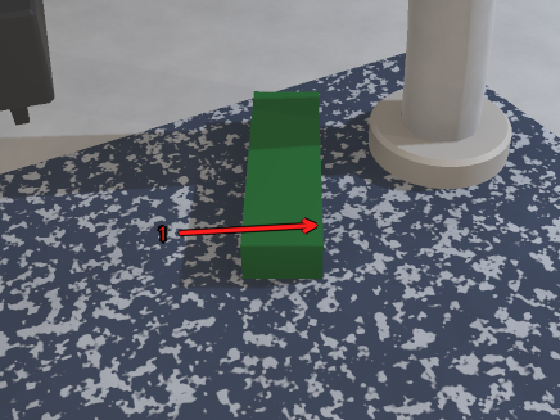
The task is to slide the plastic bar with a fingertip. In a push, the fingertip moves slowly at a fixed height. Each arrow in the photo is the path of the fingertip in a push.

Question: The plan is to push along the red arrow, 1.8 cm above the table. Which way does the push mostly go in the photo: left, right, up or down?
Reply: right

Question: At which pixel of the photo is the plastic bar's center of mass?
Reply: (284, 175)

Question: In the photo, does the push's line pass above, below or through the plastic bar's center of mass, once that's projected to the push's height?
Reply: Below it

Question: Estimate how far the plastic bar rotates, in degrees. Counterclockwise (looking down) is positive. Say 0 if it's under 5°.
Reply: 27
